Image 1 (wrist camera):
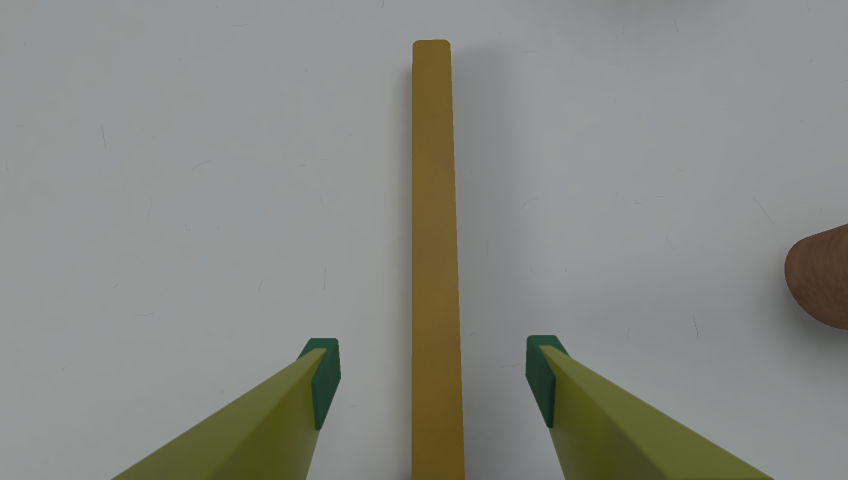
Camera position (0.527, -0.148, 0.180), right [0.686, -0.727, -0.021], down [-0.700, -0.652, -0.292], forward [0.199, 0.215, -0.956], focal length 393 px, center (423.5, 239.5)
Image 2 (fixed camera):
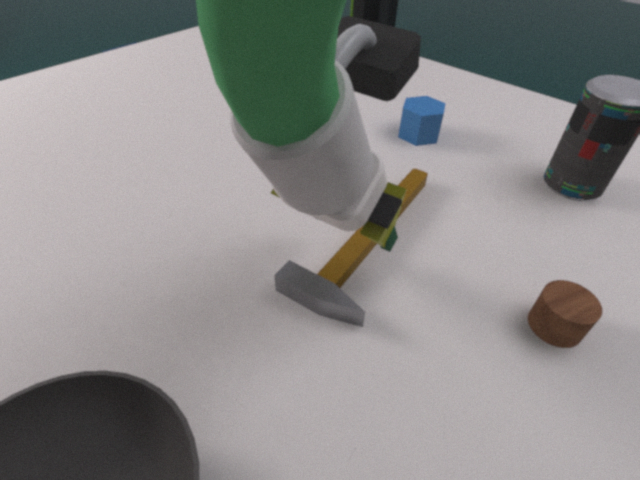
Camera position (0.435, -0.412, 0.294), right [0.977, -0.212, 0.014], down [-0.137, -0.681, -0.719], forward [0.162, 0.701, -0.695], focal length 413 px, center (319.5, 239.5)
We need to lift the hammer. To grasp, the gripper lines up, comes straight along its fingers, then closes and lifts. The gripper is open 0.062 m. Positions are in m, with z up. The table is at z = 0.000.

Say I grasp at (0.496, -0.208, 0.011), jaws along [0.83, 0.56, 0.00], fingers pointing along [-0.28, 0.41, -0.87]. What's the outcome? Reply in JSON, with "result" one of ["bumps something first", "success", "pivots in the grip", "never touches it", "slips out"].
{"result": "success"}

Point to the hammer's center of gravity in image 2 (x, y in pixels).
(324, 281)
